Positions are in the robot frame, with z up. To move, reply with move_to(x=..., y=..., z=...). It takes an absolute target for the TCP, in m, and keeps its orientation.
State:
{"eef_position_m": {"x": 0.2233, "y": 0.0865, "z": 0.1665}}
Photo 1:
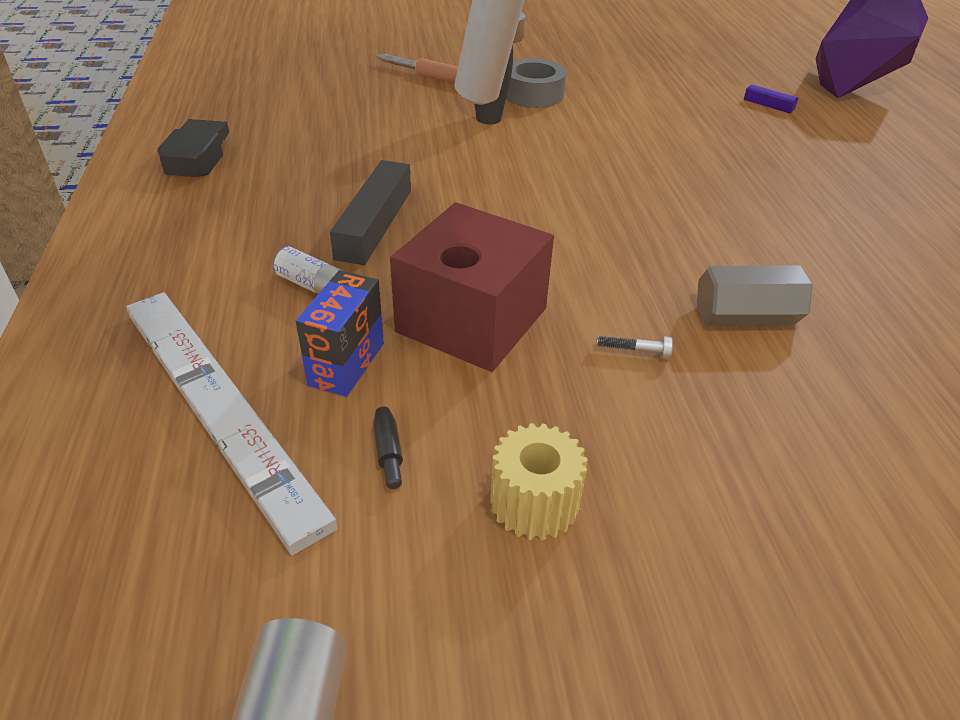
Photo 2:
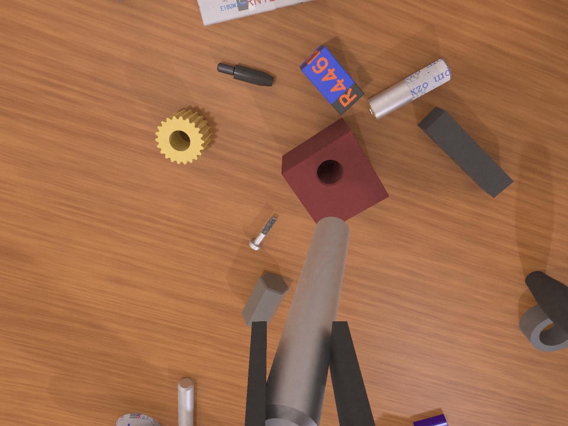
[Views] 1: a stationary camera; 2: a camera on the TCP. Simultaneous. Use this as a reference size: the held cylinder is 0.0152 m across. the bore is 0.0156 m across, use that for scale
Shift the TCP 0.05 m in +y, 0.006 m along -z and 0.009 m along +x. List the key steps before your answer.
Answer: Now at {"x": 0.2233, "y": 0.0865, "z": 0.1665}
Move by {"x": 0.0090, "y": 0.0500, "z": -0.0060}
x: 0.2233 + 0.0090 = 0.2323
y: 0.0865 + 0.0500 = 0.1365
z: 0.1665 - 0.0060 = 0.1605
Answer: move_to(x=0.2323, y=0.1365, z=0.1605)
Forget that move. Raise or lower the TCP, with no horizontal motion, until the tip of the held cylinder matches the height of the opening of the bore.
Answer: move_to(x=0.2233, y=0.0865, z=0.0987)
